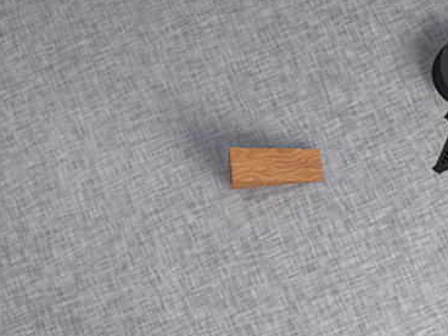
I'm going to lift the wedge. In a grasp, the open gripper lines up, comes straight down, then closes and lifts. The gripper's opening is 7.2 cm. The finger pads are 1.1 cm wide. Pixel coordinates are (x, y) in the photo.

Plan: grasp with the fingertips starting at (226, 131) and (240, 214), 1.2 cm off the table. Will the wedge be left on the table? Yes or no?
No
